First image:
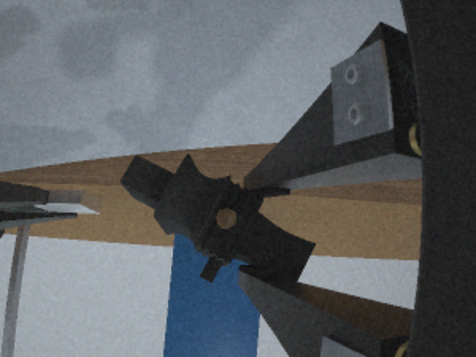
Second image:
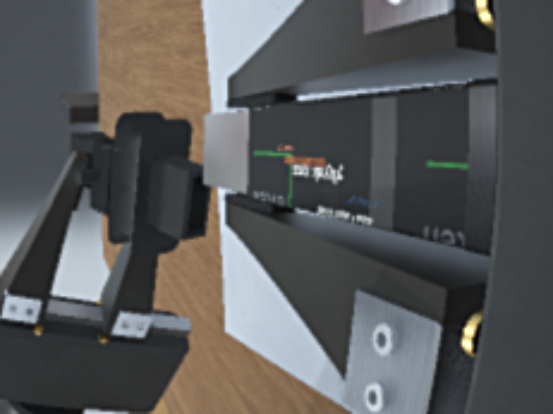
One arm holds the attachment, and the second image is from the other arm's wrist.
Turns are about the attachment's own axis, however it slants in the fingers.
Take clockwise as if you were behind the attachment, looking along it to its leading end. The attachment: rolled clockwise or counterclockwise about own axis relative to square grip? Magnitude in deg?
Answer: 11° clockwise
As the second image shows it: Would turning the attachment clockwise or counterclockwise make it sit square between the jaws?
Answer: clockwise
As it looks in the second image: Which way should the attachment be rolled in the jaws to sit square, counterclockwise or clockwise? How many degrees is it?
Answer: 11° clockwise
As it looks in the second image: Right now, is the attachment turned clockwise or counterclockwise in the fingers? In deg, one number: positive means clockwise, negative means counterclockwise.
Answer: -11
